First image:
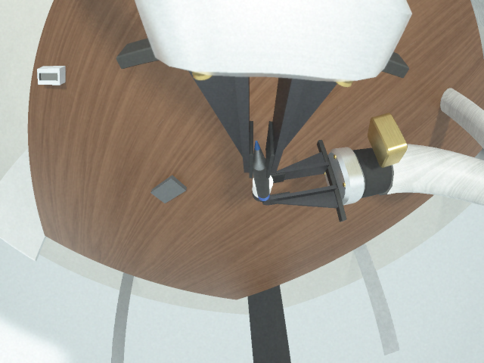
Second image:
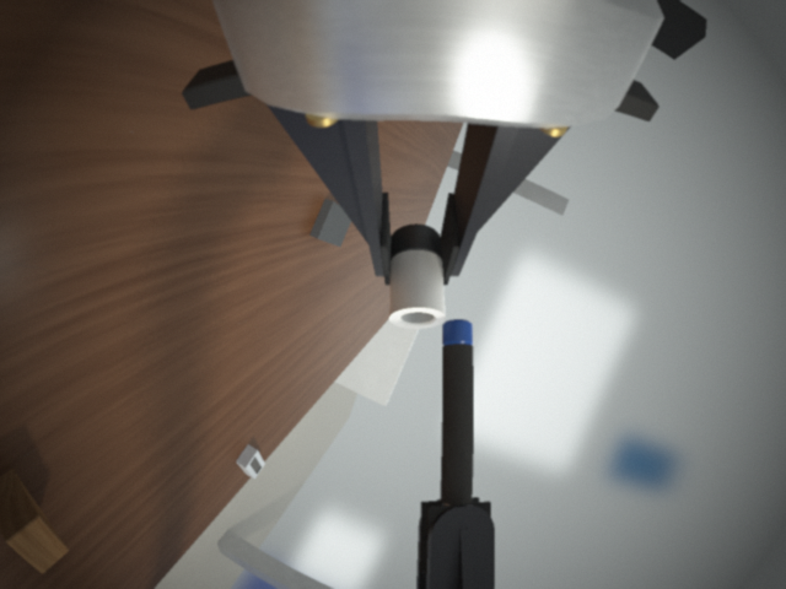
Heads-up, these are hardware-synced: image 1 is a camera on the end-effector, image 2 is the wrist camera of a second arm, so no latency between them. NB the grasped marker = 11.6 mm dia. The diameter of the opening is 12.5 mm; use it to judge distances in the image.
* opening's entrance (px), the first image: (262, 181)
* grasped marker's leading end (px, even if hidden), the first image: (263, 195)
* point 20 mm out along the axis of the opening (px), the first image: (264, 173)
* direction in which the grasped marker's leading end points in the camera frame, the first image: [0.12, 0.36, 0.93]
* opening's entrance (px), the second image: (417, 319)
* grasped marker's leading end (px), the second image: (457, 322)
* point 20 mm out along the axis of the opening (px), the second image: (418, 372)
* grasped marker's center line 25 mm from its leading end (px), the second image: (458, 389)
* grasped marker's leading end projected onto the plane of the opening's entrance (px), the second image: (457, 320)
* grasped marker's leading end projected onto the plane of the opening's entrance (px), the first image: (263, 195)
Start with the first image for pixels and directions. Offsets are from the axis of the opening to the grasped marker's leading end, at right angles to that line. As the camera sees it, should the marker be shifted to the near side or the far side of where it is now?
the far side
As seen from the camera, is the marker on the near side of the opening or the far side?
near
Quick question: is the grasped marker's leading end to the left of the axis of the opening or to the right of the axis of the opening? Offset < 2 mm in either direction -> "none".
right
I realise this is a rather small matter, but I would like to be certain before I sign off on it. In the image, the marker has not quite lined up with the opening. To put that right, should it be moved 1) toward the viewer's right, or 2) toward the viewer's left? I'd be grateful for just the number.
2
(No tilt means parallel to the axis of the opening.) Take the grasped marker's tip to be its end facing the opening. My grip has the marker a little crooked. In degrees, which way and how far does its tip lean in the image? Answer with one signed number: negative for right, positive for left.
-6°
